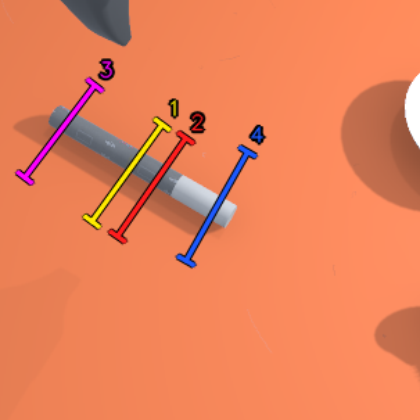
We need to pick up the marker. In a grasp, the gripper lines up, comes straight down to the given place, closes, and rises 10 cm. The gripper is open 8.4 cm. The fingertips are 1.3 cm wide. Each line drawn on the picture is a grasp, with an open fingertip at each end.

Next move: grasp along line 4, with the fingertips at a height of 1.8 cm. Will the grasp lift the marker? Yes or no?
No
